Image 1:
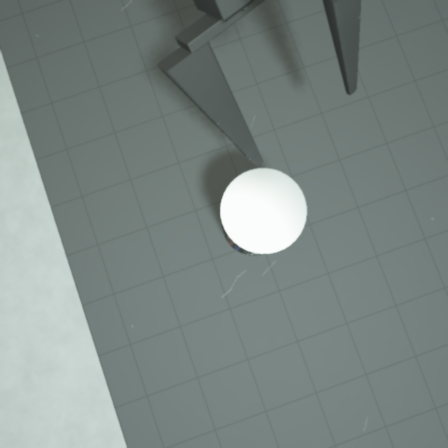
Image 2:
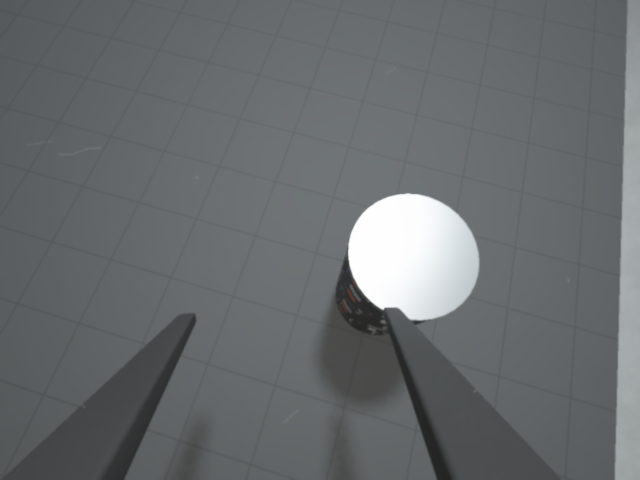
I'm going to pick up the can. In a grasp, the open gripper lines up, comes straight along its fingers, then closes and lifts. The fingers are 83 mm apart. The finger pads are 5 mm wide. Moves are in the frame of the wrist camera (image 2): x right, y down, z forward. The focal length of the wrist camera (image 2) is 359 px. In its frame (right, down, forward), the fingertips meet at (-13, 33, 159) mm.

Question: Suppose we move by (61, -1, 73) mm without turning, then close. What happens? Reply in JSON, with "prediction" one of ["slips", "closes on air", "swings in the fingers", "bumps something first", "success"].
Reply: {"prediction": "success"}
